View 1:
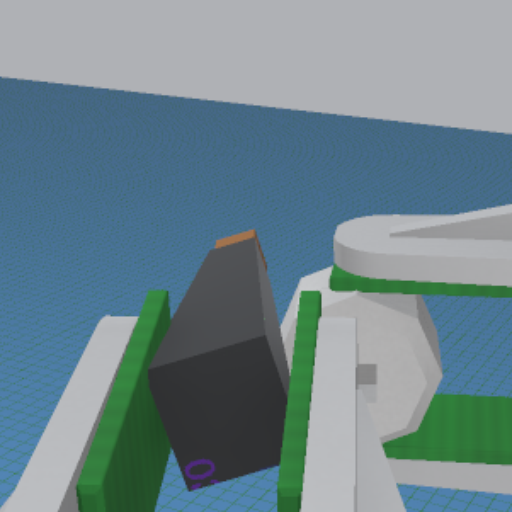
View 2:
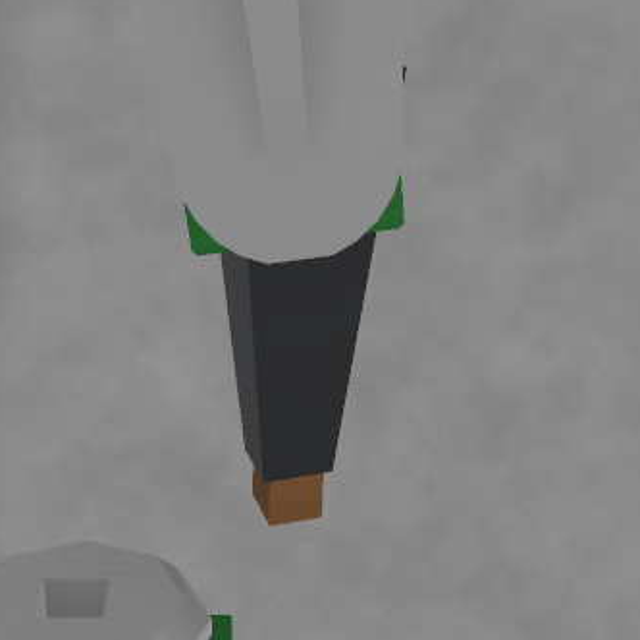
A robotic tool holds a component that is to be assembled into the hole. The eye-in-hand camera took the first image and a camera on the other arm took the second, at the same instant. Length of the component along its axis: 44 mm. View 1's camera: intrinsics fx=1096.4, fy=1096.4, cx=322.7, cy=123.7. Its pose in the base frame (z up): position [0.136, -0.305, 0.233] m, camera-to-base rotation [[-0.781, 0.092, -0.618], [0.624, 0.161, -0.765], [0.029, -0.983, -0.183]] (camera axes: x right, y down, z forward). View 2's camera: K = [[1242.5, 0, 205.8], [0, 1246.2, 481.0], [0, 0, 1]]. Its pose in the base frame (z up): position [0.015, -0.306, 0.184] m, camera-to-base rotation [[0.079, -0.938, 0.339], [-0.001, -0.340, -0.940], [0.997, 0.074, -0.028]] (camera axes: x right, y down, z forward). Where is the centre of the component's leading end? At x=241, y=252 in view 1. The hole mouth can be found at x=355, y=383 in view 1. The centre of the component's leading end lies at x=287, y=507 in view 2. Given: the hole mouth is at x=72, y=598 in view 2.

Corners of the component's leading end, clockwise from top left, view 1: x=216, y=239, x=254, y=228, x=266, y=264, x=228, y=275
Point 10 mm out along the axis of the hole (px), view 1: x=354, y=419
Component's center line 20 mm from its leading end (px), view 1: x=235, y=313
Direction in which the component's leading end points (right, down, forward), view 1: [-0.04, -0.25, 0.97]
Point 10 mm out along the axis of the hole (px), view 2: x=64, y=500
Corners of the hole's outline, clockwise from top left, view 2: x=43, y=579, x=109, y=579, x=103, y=617, x=34, y=617
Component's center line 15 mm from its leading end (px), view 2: x=289, y=373
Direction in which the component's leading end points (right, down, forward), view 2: [0.02, 0.83, 0.55]
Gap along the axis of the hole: 0 mm
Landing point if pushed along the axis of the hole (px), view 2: x=286, y=511
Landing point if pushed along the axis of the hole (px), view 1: x=242, y=250

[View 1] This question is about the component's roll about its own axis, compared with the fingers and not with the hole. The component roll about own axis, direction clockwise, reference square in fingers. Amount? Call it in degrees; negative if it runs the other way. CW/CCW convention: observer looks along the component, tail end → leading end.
-16

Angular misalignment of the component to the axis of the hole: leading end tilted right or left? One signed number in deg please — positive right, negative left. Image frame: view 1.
-5

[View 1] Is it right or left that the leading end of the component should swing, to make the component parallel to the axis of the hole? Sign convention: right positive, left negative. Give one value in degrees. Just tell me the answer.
5

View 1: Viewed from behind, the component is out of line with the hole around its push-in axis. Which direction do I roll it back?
Clockwise

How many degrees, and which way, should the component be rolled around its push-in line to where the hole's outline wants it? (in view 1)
16° clockwise.

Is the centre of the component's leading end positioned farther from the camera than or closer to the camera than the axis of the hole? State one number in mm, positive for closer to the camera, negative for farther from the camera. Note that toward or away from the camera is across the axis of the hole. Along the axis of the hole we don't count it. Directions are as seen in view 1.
17

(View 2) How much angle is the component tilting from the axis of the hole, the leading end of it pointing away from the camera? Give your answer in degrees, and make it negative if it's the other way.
5

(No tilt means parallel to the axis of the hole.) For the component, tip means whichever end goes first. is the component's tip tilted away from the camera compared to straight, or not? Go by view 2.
yes
